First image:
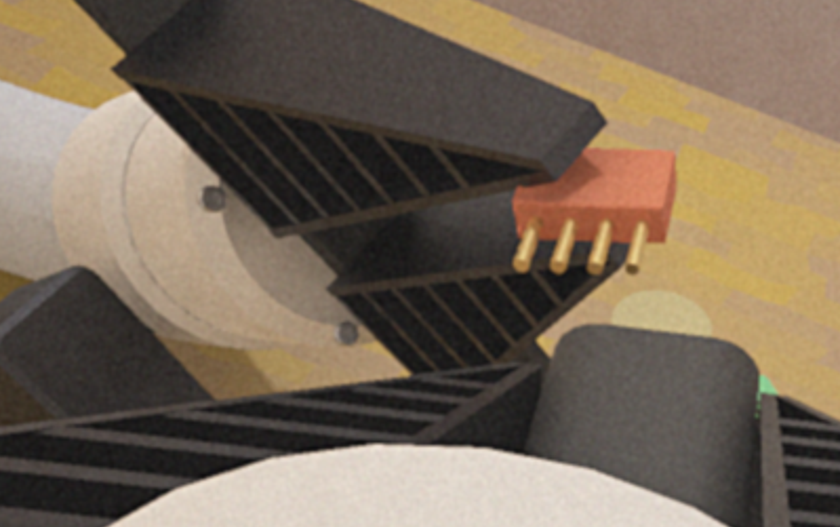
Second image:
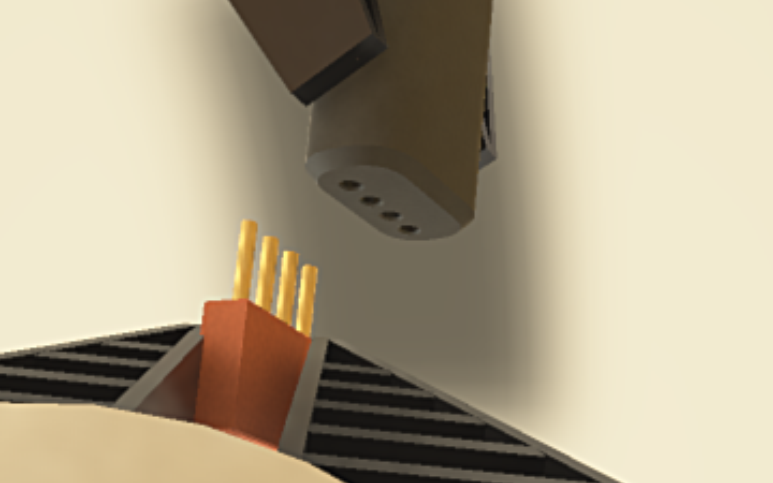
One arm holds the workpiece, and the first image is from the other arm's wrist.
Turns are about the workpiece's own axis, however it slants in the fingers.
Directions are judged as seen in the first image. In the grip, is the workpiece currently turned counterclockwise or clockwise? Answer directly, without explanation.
clockwise
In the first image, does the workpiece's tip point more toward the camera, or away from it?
toward
